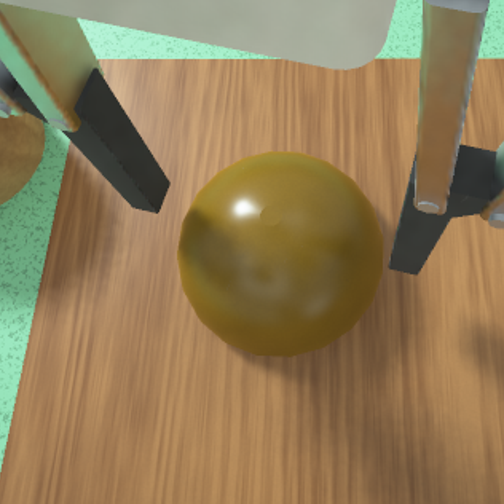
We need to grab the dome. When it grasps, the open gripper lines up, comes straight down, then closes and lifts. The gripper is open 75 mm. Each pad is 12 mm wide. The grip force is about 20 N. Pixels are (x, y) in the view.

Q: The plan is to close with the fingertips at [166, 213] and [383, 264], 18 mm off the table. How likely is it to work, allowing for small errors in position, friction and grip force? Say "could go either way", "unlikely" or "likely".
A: could go either way
